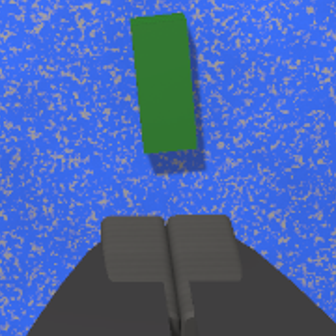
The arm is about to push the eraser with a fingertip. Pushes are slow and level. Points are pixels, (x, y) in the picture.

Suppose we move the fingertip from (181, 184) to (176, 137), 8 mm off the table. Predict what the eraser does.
It slides along with almost no turn.
